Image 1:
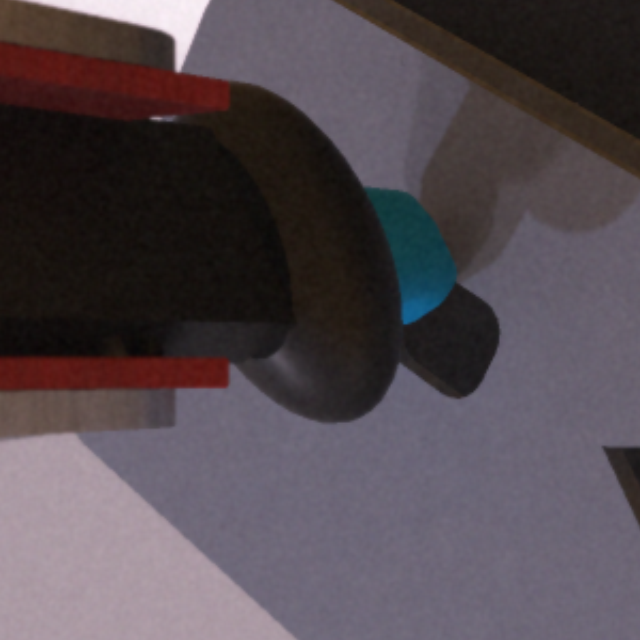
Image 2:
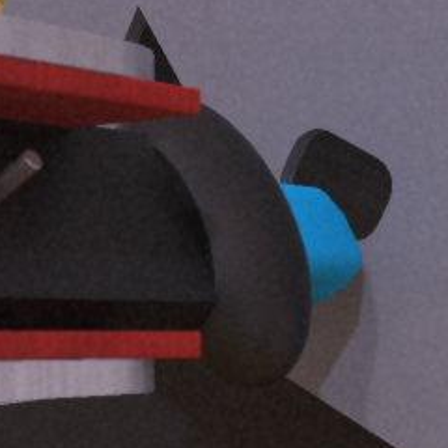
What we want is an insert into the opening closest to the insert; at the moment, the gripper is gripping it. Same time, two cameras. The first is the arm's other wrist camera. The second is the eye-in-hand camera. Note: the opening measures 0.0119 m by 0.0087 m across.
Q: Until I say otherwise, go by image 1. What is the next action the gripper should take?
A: Swing the insert's tail end 2° up in the image and 6° away from the camera, pivoting on its tip. Twist it 32° counterclockwise, as seen from its tail end. Shift the insert 6 mm down in the image and 1 mm towards the camera. Then slide it straight in.

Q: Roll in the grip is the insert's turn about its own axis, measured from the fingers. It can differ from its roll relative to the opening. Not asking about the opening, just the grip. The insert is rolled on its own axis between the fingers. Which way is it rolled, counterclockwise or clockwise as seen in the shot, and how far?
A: Counterclockwise, 29°

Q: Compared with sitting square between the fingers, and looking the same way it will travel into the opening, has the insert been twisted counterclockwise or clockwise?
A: counterclockwise
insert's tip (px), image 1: [423, 258]
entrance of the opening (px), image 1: [440, 331]
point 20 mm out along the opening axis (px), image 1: [274, 316]
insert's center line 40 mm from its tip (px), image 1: [98, 235]
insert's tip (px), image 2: [334, 246]
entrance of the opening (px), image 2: [334, 184]
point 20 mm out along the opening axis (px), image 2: [226, 179]
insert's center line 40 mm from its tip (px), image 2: [46, 226]
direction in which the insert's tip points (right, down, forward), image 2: [0.64, 0.00, 0.77]
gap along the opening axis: 2 mm
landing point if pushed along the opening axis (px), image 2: [342, 246]
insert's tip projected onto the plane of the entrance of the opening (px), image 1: [436, 260]

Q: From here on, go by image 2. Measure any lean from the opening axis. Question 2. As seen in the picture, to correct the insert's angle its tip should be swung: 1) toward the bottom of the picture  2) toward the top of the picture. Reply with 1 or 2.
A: 2

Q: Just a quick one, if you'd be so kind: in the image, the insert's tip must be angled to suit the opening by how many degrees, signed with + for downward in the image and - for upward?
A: -2°
